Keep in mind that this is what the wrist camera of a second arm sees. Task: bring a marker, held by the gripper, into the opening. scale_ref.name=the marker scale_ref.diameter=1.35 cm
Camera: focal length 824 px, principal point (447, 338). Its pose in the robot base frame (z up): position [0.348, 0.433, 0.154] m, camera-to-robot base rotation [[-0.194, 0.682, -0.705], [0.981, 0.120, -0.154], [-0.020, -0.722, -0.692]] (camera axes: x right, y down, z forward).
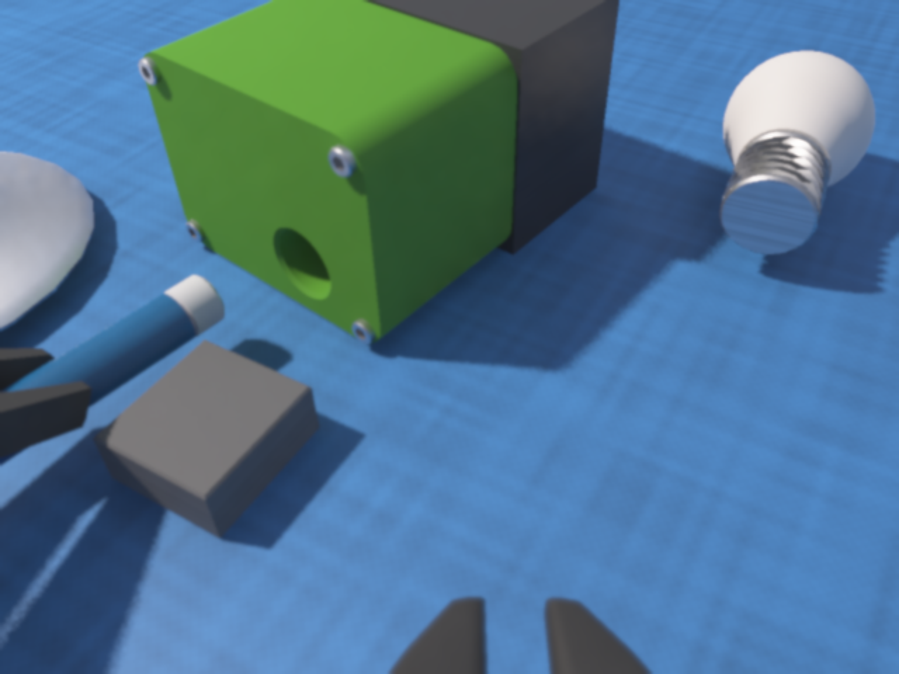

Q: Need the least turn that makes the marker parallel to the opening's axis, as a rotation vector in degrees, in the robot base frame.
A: [0, 0, 0]
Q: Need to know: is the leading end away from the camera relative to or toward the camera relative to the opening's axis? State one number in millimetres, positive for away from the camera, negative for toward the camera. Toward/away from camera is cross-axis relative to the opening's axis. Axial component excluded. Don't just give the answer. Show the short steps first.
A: Leading end at (210, 296), opening at (301, 264)
Gap along the axis ≈ 23.5 mm
Pushed straight in, it lands at (279, 251)
Its miss has a component of 11.4 px away from the camera
Scale that way ≈ 1.74 px/mm
Offset = 11.4 / 1.74 = 6.6 mm
Final answer: 6.6
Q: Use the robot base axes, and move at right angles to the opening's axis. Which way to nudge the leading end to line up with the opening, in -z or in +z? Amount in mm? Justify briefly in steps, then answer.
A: Move down in the image ≈ 5.9 mm, along [0.33, 0.60, -0.73]
Move away from the camera ≈ -6.6 mm, along [-0.35, -0.64, -0.68]
z: 5.9 × -0.73 + -6.6 × -0.68 = 0.2 mm
Final answer: 0.2 mm +z
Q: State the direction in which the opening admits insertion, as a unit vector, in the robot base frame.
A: [-0.88, 0.48, 0.00]
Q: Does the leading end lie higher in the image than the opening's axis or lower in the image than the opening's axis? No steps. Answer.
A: higher
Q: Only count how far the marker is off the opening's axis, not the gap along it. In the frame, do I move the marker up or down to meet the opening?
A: down
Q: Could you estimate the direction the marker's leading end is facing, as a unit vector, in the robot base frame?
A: [-0.87, 0.49, 0.00]
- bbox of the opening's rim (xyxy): [276, 230, 327, 295]
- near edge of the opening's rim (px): (316, 254)
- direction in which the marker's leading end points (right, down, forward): [0.65, -0.54, 0.54]
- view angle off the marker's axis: 68°
